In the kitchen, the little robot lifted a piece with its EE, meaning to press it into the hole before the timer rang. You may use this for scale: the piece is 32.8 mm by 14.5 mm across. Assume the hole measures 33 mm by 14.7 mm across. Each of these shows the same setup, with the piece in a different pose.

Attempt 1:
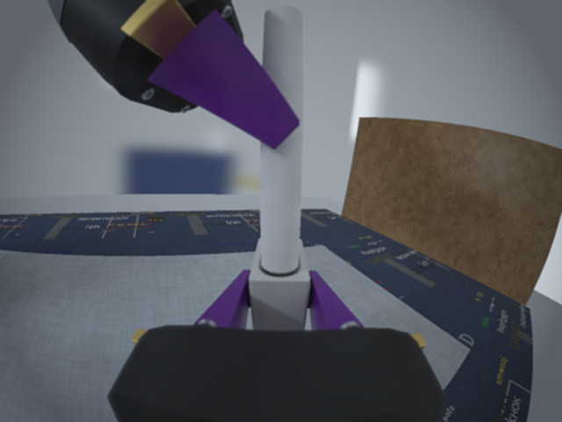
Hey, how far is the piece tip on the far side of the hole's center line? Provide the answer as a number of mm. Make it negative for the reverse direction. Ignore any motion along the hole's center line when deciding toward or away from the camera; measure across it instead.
0.0

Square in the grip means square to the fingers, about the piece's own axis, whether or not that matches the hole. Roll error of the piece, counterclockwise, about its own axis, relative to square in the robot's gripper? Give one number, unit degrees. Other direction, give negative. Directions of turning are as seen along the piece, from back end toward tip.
0.0

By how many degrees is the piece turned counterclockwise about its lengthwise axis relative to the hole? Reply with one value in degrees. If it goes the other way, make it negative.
0.0

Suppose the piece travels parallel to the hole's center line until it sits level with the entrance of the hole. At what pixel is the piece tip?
[279, 255]

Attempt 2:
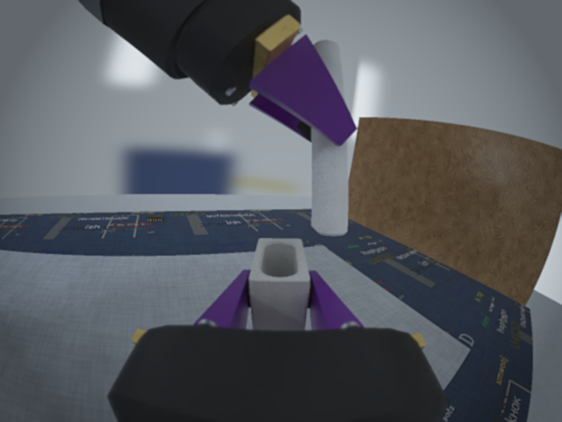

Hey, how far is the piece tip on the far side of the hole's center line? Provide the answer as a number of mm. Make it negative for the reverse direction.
21.2

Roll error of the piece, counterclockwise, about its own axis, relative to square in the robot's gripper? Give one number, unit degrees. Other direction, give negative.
-8.9

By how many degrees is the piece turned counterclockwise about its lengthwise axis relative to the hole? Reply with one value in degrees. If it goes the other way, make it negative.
-0.2

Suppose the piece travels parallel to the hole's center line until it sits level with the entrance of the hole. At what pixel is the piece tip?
[326, 240]

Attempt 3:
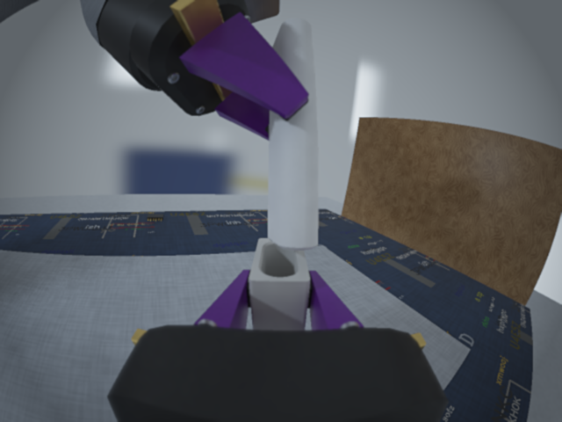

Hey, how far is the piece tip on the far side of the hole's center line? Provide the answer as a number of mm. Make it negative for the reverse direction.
-3.7

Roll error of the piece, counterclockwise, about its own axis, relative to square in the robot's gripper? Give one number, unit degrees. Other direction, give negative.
14.8

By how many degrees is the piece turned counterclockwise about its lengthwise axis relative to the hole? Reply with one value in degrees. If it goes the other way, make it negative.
14.8

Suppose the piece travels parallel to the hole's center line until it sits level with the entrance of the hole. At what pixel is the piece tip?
[289, 260]

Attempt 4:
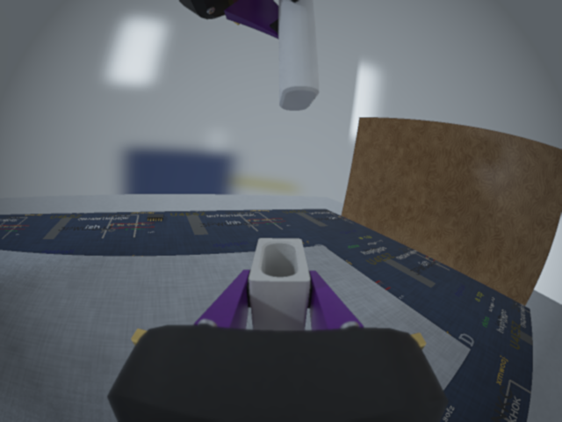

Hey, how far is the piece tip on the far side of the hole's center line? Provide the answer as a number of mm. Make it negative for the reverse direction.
10.1

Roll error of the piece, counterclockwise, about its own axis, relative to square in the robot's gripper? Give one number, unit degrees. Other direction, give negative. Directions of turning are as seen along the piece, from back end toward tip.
0.0

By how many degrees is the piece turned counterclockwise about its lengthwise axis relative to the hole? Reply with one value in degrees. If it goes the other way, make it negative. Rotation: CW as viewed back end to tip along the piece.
4.1

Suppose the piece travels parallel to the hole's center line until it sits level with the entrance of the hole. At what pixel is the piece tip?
[293, 246]

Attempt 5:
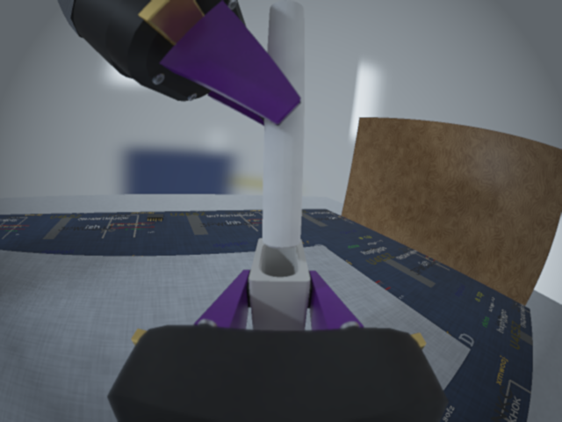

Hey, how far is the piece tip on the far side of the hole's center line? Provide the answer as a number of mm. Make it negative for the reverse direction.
2.3

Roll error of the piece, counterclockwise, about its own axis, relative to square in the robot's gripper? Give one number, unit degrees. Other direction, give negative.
0.0

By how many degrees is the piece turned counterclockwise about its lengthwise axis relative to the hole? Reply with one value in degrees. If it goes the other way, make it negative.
-0.9

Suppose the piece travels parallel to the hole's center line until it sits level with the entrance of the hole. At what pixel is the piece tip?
[281, 253]

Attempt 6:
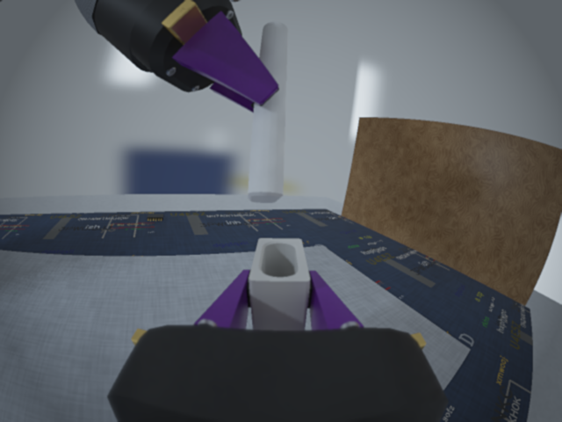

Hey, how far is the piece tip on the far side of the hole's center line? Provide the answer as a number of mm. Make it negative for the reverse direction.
12.0

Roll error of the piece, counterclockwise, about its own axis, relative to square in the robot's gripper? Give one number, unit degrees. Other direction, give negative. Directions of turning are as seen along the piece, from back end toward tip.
7.7

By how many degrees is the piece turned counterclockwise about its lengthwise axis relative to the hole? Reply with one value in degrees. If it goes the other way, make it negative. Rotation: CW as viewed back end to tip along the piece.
7.9

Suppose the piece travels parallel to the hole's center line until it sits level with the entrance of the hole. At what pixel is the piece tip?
[264, 244]

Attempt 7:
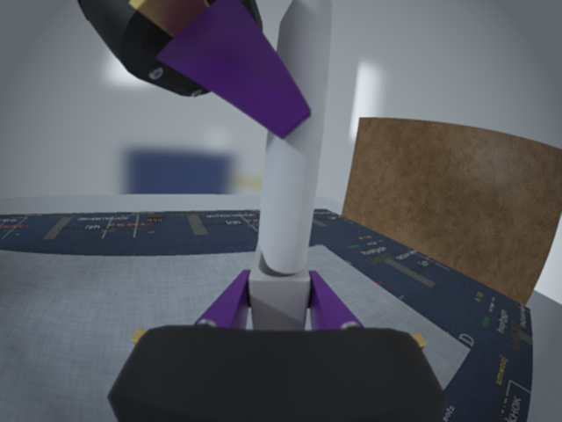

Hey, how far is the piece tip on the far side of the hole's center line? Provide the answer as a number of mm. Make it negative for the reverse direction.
-4.6

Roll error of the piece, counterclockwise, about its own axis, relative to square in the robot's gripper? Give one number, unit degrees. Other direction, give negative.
18.7

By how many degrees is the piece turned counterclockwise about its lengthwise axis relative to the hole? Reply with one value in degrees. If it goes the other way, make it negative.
14.7

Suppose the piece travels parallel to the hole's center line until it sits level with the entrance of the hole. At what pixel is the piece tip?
[279, 260]

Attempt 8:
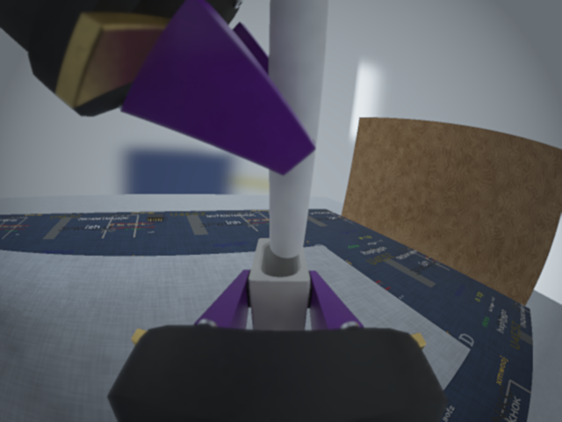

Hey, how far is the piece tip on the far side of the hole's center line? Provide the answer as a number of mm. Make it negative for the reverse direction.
11.5

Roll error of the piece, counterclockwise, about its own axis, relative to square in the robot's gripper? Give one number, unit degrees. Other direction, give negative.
0.0

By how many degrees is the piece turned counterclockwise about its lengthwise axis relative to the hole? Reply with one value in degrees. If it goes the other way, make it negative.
0.0

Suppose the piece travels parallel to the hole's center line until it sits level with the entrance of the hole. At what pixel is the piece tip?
[285, 245]
